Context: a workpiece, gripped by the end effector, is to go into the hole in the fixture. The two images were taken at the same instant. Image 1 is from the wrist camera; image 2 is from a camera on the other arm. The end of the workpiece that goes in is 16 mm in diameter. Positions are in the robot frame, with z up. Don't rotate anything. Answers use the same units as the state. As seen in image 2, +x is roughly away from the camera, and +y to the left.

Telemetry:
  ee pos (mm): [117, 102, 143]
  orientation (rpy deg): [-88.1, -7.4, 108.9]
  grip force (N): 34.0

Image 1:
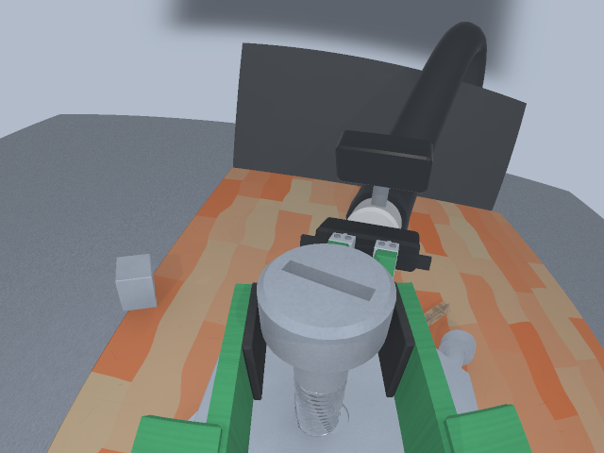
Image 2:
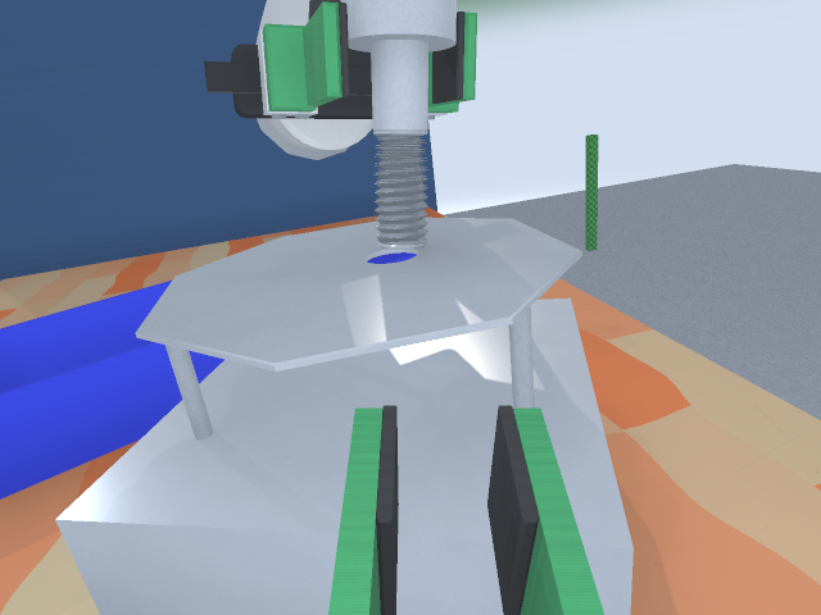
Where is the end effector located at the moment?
[117, 102, 143]

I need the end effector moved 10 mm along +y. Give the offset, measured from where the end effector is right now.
[0, 10, 0]
